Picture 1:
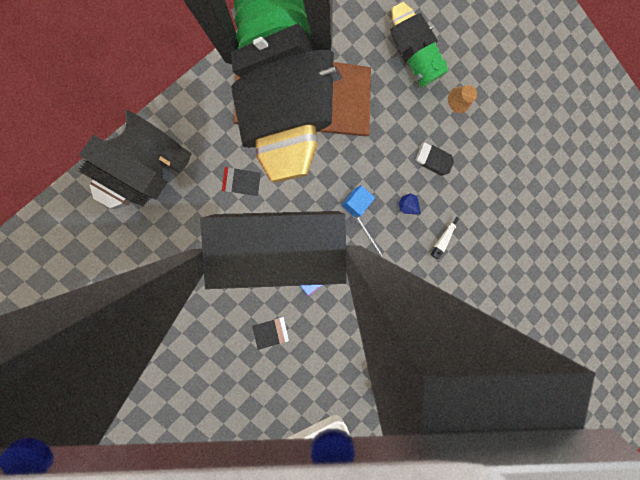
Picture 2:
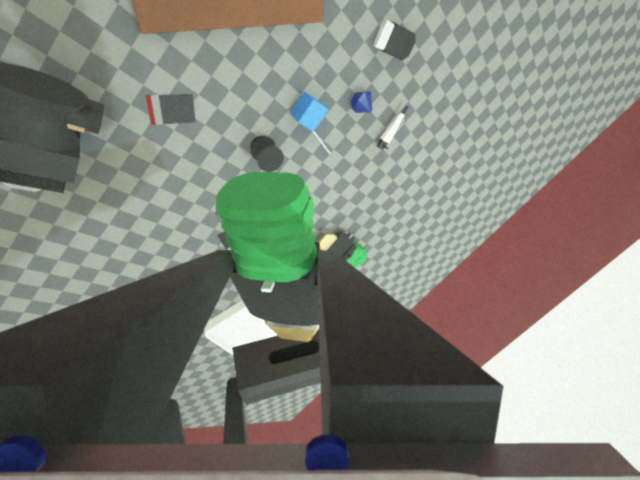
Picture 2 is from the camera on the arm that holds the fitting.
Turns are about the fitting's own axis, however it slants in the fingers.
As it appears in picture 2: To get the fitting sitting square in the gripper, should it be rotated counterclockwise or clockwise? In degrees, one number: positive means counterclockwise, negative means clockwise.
13

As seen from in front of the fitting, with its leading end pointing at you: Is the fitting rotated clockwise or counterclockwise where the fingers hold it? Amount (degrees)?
Counterclockwise, 13°

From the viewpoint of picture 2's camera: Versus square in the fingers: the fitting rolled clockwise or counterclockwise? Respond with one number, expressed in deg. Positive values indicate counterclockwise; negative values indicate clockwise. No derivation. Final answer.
-13

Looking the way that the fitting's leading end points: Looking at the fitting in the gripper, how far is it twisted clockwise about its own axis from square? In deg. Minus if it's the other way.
13
